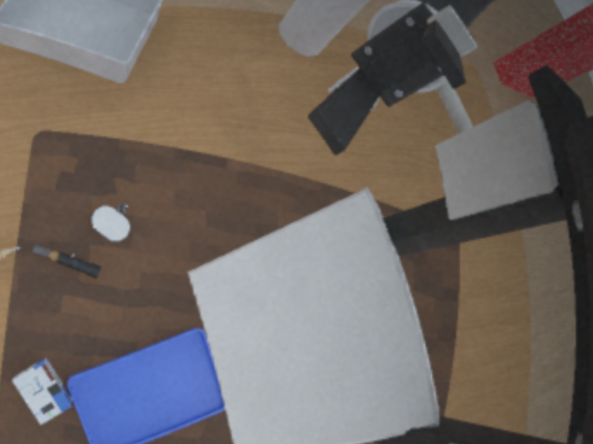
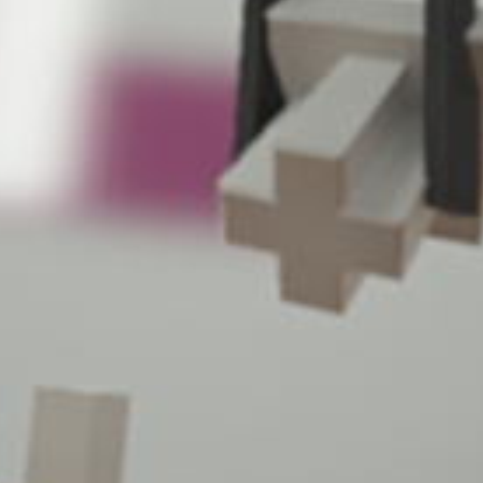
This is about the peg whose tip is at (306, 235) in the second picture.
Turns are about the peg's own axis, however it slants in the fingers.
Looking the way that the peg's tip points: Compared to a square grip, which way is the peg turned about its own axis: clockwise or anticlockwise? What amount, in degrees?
anticlockwise, 17 deg

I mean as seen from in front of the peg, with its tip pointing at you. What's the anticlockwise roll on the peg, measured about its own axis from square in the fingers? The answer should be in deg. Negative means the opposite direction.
-17
